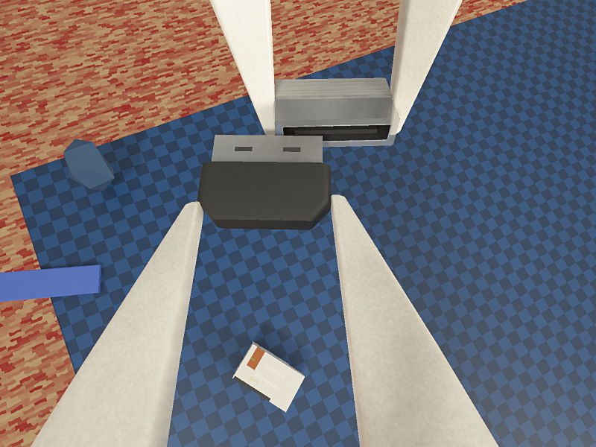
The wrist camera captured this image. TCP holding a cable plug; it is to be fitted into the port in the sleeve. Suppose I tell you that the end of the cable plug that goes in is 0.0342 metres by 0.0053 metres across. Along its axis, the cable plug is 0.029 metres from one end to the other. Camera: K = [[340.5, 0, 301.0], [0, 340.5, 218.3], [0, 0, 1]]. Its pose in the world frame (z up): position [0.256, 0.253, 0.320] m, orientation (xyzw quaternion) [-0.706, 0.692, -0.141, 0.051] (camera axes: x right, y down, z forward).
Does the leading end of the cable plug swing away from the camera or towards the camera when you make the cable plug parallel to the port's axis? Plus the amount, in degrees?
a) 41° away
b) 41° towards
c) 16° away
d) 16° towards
c
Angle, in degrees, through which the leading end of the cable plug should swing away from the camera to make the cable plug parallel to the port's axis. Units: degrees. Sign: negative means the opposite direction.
+16
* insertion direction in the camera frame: [-0.04, -0.80, 0.60]
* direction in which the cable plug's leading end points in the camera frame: [0.02, -0.93, 0.35]
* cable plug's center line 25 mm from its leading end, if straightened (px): (268, 198)
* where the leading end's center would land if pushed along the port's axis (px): (269, 135)
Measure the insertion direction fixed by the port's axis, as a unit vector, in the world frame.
[0.93, 0.00, -0.37]
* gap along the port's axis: 2 mm
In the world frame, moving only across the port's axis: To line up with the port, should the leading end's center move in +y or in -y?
-y
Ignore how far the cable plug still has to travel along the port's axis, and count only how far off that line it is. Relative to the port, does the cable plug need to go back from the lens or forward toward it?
Back from the lens, 2 mm.
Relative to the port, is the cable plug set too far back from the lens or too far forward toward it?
Too far forward toward the lens, 2 mm.
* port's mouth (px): (336, 133)
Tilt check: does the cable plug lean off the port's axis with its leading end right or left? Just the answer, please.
right
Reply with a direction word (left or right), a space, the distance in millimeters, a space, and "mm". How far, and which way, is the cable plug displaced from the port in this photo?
left 22 mm
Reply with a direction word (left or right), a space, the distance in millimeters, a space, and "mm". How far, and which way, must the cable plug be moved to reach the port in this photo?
right 22 mm
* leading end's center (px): (269, 139)
